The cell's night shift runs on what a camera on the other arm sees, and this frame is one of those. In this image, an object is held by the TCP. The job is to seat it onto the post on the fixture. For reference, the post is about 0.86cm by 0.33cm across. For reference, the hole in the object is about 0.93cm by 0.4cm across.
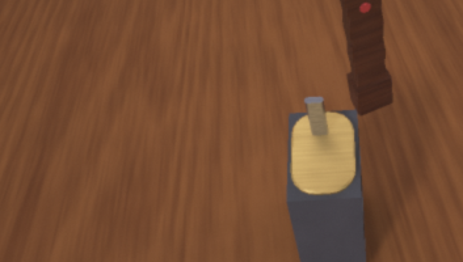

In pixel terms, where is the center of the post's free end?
[313, 99]

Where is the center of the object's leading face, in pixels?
[371, 101]

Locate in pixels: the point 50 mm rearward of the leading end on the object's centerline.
[362, 16]

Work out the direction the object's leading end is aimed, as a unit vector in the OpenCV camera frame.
[0.08, 0.53, 0.85]

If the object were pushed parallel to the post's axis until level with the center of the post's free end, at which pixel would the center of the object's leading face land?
[372, 115]

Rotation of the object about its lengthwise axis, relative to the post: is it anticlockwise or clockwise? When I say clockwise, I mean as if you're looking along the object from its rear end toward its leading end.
Anticlockwise

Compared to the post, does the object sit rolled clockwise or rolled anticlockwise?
Anticlockwise

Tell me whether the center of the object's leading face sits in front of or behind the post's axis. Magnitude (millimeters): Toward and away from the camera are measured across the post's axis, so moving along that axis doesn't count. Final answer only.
In front, 11.6 mm

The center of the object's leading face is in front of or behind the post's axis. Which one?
In front

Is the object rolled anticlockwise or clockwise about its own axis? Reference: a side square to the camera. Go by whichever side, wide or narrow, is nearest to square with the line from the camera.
Anticlockwise
